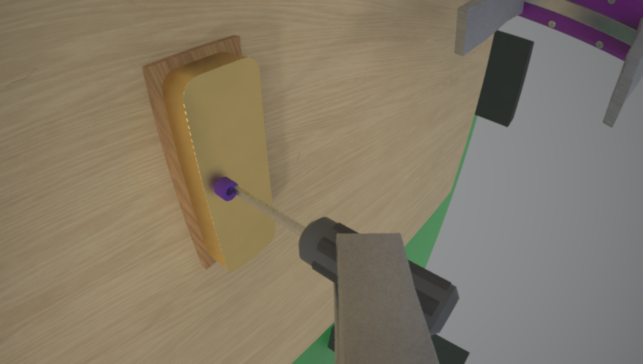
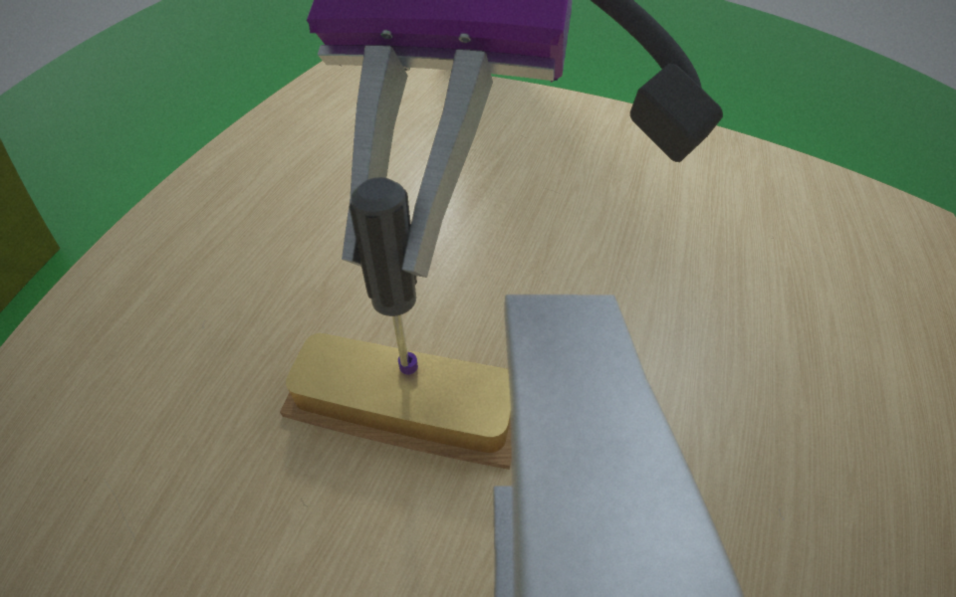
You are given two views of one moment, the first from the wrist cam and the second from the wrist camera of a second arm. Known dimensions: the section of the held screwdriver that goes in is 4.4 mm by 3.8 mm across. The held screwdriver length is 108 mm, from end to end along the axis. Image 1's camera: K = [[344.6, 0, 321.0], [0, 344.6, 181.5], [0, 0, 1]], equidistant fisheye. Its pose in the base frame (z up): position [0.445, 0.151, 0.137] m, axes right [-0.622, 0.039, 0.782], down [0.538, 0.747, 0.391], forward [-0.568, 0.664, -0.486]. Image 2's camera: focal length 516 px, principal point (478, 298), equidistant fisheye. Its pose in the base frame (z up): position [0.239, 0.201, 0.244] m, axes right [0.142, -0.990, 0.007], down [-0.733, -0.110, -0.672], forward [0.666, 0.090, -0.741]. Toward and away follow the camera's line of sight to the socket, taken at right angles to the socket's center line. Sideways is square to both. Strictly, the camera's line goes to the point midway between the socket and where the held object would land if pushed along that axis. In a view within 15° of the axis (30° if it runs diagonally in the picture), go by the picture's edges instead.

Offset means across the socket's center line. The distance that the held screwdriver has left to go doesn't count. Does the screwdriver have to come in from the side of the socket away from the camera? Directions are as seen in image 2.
No
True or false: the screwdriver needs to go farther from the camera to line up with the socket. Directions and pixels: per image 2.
True
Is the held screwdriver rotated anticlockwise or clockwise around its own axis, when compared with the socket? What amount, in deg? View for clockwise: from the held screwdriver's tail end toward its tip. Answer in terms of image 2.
Hard to tell from this view: somewhere between 23.0 deg clockwise and 5.0 deg anticlockwise. A closer look or another angle would help.
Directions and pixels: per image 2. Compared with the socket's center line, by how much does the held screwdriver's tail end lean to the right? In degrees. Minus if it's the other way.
0.0
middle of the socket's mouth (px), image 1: (230, 191)
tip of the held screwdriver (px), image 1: (235, 189)
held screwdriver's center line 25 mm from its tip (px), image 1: (272, 212)
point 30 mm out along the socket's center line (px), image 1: (276, 220)
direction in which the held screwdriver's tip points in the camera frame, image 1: [-0.78, -0.39, 0.49]
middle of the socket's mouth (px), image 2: (407, 359)
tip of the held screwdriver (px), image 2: (405, 363)
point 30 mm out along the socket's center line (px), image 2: (401, 322)
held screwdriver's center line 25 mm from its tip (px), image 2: (399, 333)
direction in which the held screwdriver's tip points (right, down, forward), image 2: [-0.01, 0.67, 0.74]
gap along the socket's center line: 0.2 mm
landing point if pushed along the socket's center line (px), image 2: (405, 363)
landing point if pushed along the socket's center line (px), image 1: (234, 189)
